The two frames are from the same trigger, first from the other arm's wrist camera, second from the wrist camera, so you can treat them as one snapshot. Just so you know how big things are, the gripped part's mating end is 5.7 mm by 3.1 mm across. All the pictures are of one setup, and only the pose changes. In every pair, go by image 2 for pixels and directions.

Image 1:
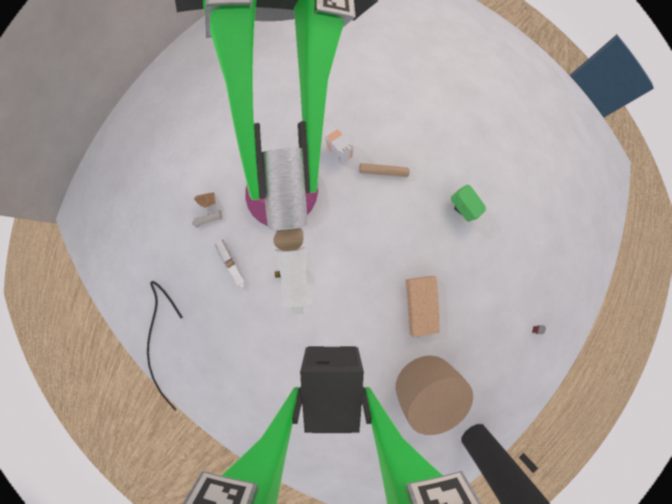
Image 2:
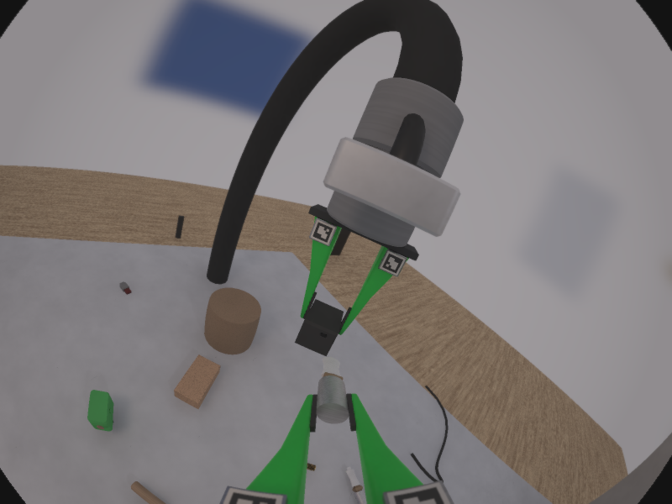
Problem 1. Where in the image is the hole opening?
(323, 335)
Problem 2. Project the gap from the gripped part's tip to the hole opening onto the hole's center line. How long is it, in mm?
27.1 mm

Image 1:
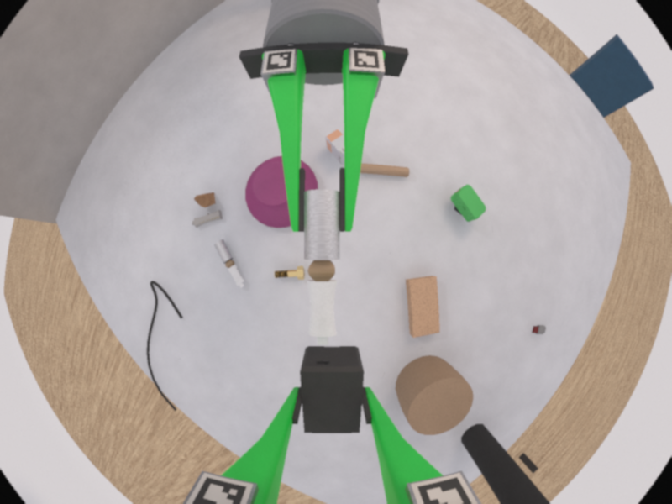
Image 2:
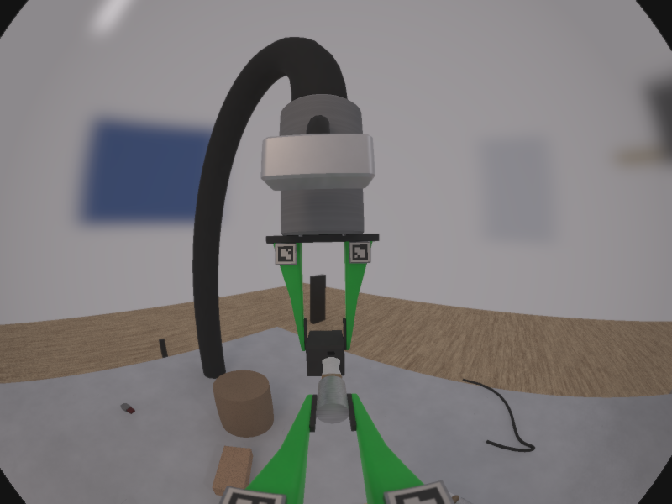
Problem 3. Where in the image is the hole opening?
(330, 353)
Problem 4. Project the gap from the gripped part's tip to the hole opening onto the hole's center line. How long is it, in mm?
10.7 mm

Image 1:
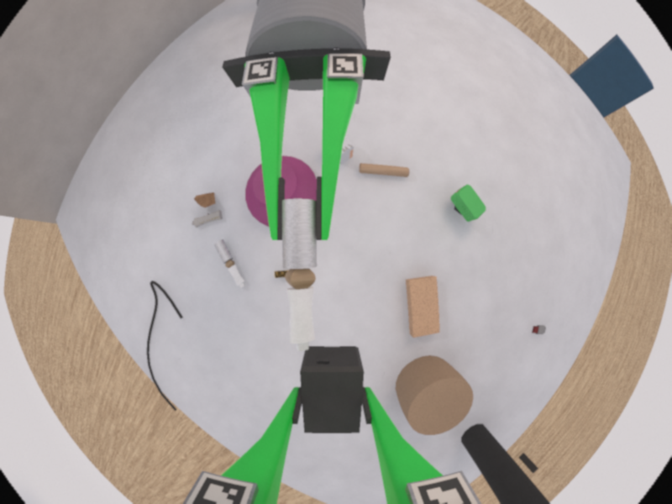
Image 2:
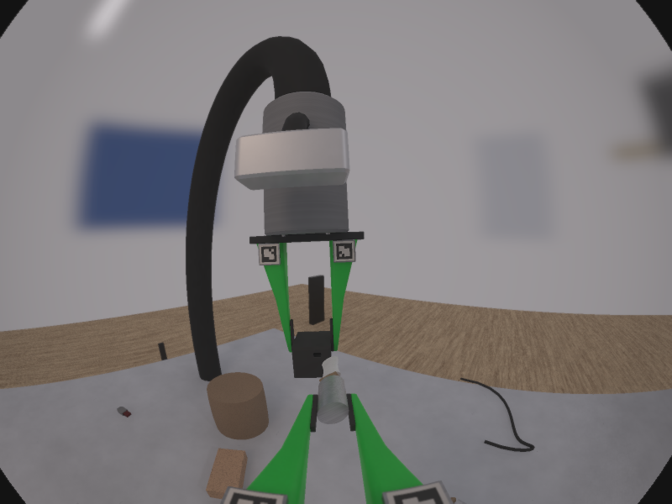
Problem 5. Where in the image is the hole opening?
(317, 355)
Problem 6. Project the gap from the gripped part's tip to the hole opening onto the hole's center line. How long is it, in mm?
6.8 mm

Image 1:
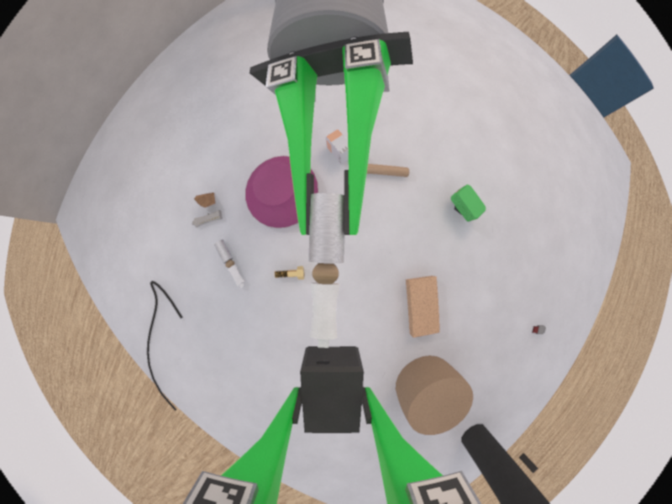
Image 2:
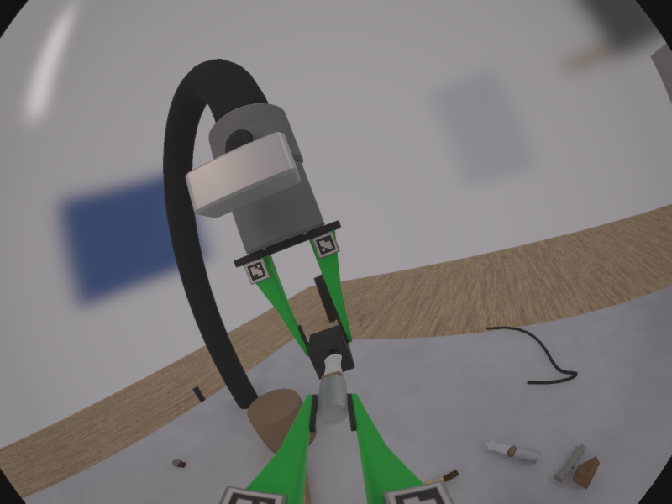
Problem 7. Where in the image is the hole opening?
(333, 351)
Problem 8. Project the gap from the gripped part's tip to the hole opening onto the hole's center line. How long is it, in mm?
9.2 mm

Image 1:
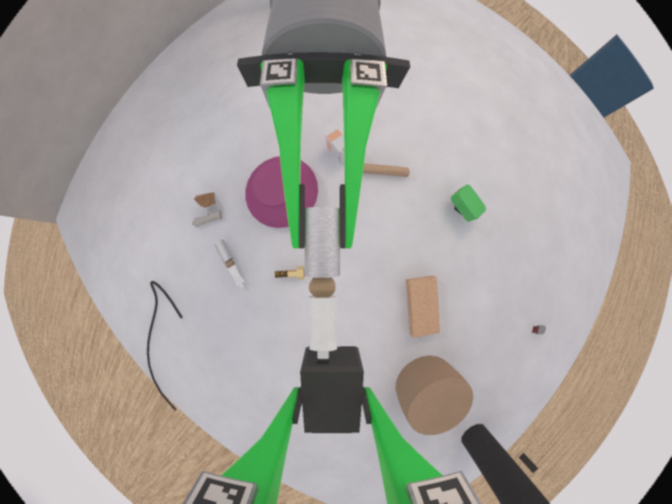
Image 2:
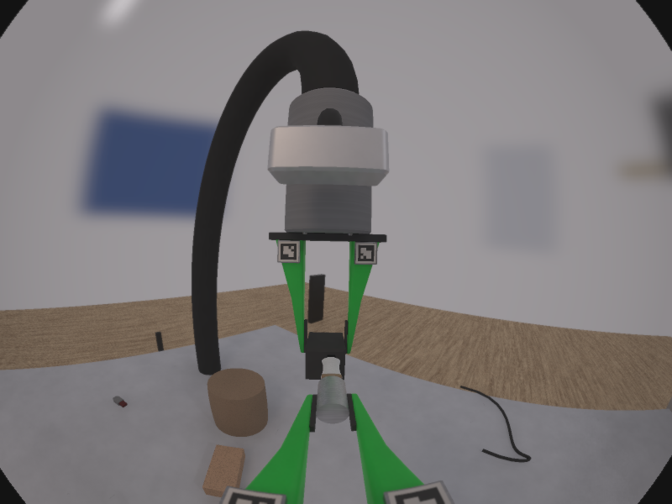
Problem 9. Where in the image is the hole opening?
(331, 357)
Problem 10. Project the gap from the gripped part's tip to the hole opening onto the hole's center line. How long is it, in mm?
3.0 mm
